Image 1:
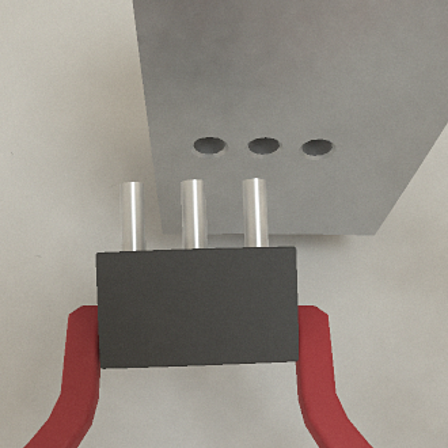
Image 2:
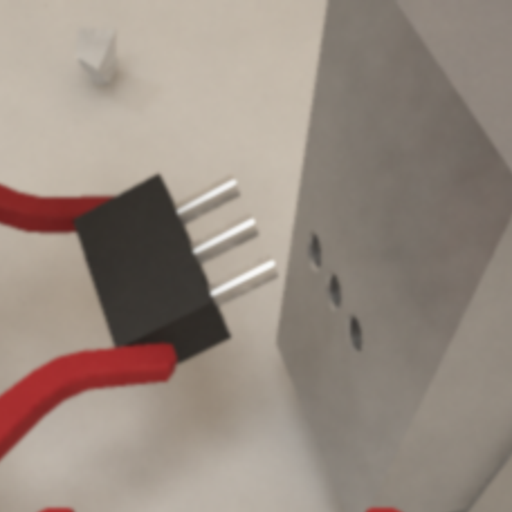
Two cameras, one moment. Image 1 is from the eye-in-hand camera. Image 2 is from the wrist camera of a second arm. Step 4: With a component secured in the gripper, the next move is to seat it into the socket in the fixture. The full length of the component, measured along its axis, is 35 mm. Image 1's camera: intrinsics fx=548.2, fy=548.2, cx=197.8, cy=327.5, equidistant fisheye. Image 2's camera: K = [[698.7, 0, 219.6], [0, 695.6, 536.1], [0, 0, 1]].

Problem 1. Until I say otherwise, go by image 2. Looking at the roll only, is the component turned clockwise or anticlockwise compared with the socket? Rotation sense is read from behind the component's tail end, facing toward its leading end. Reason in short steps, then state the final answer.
Across its leading end, its midline runs from (232, 178) to (277, 273)
Matched to the socket, that would run from (233, 179) to (277, 272)
So it's rolled about 2° clockwise
Final answer: clockwise

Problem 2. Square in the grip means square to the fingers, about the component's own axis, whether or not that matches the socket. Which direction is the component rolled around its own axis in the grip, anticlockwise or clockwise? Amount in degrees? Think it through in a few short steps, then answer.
Across its leading end, its midline runs from (232, 178) to (277, 273)
Square in the fingers, that would run from (233, 180) to (277, 271)
So it's rolled about 2° clockwise
Final answer: clockwise, 2°

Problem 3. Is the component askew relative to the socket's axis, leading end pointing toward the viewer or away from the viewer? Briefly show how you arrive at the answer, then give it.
If it were straight, the component would be seen about 74° from end-on
It's seen about 87° from end-on
Its tail end leans 87 - 74 = 13° away from the viewer, so its leading end points toward the viewer
Final answer: toward

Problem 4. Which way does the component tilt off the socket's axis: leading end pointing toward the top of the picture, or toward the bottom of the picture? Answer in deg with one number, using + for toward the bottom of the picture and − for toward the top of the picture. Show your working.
Leading end at (254, 224)
30 mm back along its center line: (127, 289)
If it were straight, that would be at (112, 250)
The difference has a component of 40.6 px toward the bottom of the picture
At about 5.15 px/mm, that's 40.6 / 5.15 = 7.9 mm
Its tail end leans asin(7.9 / 30) = 15° that way, so its leading end points toward the top of the picture
Final answer: -15

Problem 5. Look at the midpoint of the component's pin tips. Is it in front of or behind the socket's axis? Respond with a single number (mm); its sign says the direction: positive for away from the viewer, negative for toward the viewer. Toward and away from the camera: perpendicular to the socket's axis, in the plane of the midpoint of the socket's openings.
5.9

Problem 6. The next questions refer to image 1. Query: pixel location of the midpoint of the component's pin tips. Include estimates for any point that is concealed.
(193, 182)

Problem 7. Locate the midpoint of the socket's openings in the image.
(264, 148)

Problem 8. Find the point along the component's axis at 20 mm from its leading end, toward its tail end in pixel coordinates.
(196, 283)

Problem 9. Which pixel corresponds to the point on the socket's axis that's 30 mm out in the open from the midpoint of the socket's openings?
(273, 274)

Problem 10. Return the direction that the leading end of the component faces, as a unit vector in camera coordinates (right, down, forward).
[-0.03, -1.00, -0.08]

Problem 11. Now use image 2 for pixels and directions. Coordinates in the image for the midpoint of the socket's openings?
(333, 292)

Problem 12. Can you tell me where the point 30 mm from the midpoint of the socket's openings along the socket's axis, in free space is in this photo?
(195, 319)

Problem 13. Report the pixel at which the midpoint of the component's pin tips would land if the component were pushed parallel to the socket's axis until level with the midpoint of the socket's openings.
(313, 213)

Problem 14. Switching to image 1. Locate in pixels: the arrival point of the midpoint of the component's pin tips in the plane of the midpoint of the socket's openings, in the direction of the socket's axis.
(192, 129)

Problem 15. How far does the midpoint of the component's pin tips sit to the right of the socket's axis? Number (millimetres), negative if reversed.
-15.0

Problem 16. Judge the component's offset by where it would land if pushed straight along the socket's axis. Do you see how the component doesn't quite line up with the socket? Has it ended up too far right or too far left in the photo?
It's ended up too far left.
